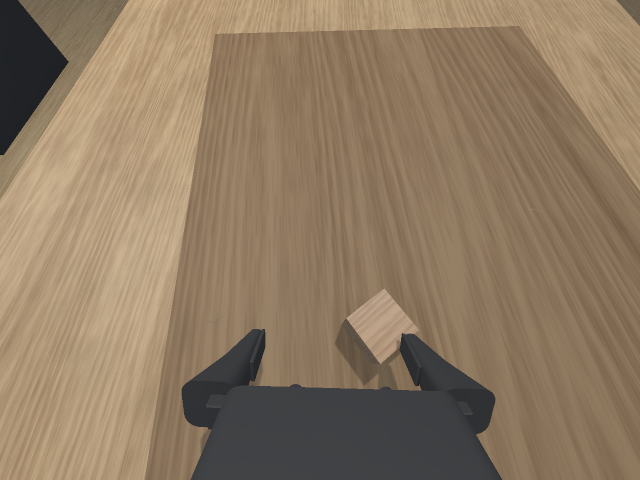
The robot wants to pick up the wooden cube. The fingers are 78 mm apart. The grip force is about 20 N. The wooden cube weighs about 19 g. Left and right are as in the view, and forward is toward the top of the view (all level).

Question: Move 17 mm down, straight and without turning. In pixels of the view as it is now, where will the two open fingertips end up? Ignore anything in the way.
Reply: (270, 339) and (392, 343)

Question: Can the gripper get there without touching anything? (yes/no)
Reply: no
